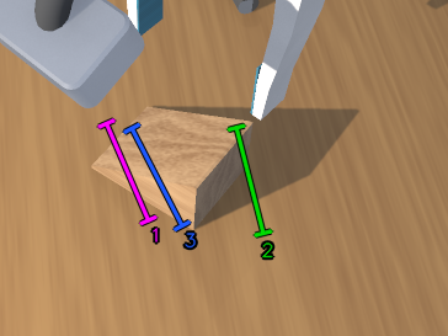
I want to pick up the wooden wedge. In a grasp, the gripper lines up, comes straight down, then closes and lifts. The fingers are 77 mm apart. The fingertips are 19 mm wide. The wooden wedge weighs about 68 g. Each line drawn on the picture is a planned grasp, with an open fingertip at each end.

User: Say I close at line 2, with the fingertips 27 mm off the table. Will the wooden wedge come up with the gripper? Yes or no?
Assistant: No
